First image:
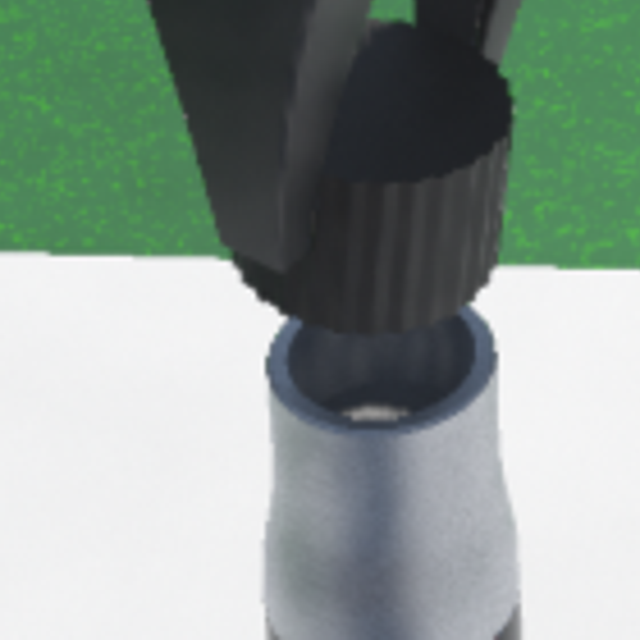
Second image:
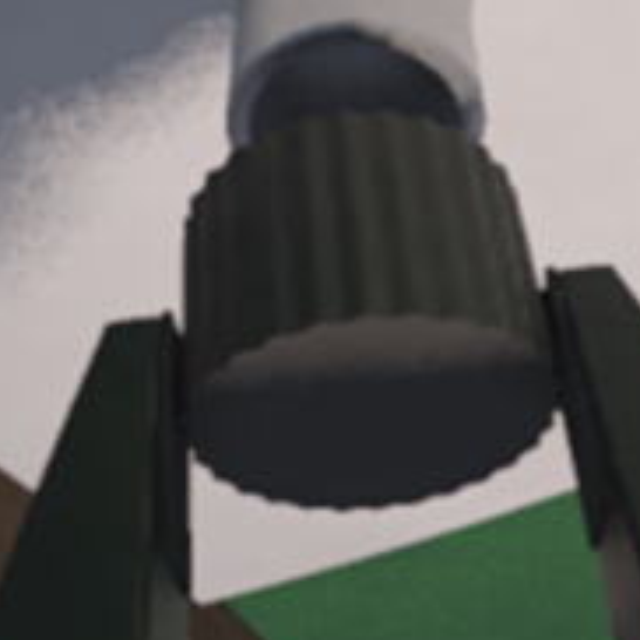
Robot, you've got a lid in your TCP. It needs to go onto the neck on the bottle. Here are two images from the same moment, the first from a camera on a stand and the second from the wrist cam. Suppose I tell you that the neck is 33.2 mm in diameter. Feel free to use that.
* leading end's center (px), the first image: [363, 245]
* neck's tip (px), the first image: [381, 353]
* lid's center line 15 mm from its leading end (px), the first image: [371, 159]
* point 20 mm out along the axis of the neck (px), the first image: [376, 243]
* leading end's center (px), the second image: [351, 231]
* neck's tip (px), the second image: [356, 130]
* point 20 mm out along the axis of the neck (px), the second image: [359, 244]
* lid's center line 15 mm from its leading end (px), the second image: [364, 340]
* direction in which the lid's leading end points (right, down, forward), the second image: [-0.09, -0.68, 0.73]
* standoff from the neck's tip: 19.5 mm
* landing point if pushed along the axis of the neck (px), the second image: [349, 120]
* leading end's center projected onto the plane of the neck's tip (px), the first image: [369, 352]
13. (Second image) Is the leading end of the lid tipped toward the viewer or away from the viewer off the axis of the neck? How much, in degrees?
5 degrees toward
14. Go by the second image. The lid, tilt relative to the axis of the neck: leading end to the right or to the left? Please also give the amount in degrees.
4 degrees left
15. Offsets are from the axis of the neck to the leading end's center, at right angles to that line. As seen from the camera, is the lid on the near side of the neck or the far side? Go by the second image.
near
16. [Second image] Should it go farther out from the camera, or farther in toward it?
Farther out from the camera, 1.6 mm.
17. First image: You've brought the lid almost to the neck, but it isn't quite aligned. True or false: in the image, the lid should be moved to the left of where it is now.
False
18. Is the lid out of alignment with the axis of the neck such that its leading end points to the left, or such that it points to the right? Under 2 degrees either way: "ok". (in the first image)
left
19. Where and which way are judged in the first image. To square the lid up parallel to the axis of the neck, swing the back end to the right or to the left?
left
